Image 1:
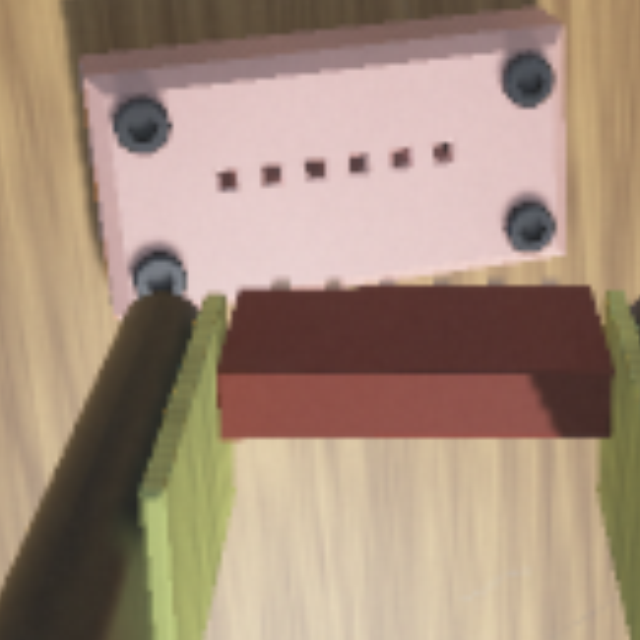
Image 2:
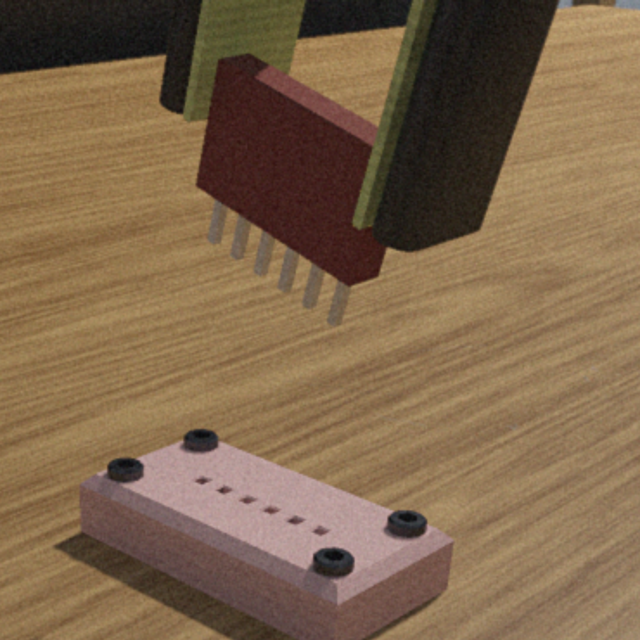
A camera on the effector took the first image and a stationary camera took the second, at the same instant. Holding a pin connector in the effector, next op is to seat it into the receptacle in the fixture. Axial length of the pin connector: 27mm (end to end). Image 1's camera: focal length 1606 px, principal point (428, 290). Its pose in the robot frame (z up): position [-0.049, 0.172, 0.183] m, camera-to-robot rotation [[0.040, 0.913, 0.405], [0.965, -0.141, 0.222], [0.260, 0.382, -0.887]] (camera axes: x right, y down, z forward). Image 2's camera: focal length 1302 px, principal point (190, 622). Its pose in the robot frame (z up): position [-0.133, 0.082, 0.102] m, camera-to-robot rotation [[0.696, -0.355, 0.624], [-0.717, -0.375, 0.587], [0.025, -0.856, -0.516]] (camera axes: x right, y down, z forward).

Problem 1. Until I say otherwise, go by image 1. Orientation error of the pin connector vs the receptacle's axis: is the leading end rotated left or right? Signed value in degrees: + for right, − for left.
+15
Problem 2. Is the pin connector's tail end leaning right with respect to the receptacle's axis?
no
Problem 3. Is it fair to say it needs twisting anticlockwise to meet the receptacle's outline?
Yes
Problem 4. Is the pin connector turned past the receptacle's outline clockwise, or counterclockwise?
clockwise
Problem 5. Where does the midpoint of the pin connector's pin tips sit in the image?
(415, 285)
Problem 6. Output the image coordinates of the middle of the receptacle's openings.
(337, 166)
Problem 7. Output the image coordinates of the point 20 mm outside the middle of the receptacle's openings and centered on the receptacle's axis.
(377, 226)
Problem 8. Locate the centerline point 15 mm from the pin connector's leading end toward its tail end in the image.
(415, 347)
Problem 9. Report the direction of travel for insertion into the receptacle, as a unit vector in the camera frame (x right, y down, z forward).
[-0.26, -0.38, 0.89]
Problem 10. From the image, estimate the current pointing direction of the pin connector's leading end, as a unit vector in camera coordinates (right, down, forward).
[-0.01, -0.36, 0.93]
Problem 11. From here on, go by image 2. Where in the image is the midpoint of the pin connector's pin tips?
(272, 281)
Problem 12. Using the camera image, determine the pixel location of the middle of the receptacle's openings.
(258, 504)
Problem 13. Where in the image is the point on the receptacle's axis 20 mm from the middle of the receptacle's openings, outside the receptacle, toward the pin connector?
(265, 386)
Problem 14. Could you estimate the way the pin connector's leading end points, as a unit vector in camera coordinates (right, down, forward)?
[-0.17, 0.72, 0.68]
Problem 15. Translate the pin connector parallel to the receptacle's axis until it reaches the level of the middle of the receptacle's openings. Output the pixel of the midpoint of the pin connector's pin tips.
(259, 505)
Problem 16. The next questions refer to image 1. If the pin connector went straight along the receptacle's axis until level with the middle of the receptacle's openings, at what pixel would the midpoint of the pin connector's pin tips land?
(335, 165)
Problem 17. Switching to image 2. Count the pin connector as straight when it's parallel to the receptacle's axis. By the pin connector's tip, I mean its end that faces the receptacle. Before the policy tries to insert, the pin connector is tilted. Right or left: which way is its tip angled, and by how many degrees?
Left, 9 degrees
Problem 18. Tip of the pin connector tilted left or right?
Left
